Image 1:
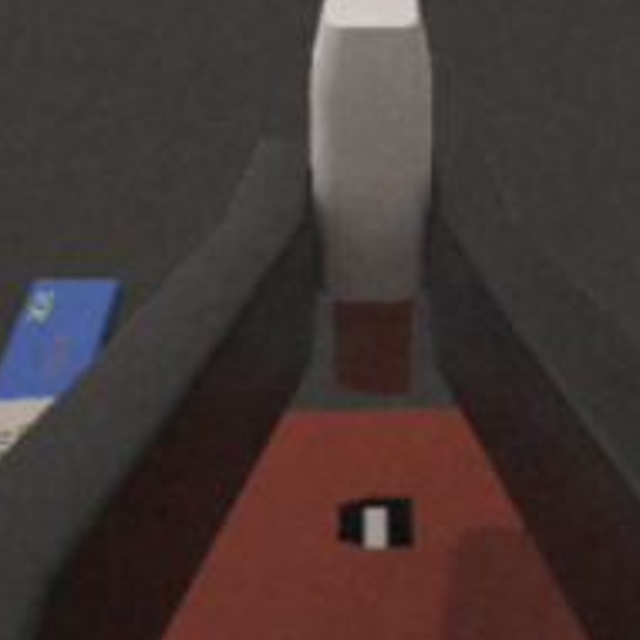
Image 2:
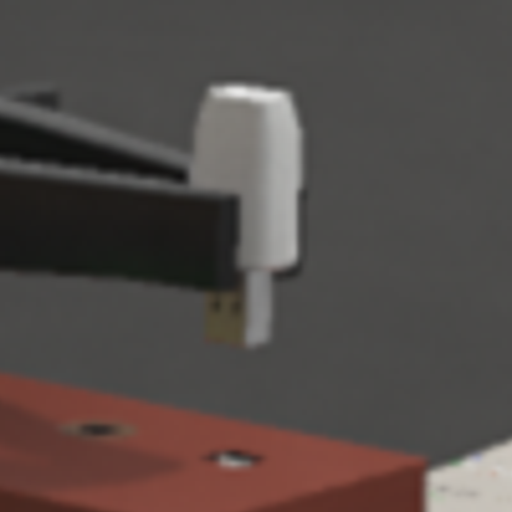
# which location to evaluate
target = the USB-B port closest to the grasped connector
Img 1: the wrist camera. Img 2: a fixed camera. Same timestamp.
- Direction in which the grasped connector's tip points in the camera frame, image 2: [-0.03, 0.99, 0.16]
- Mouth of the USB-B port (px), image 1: (375, 522)
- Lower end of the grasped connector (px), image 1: (372, 373)
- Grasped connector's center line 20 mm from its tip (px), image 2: (244, 209)
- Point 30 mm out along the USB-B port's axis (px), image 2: (241, 263)
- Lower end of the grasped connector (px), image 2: (239, 340)
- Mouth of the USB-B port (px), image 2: (234, 458)
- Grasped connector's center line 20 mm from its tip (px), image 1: (371, 188)
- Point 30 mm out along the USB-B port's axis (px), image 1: (374, 266)
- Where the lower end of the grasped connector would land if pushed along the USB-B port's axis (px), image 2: (235, 457)

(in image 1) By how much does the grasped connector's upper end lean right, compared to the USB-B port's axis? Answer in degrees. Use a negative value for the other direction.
0
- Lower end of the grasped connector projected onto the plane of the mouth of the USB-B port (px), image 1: (373, 522)
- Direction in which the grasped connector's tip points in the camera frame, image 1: [0.00, 0.89, 0.46]
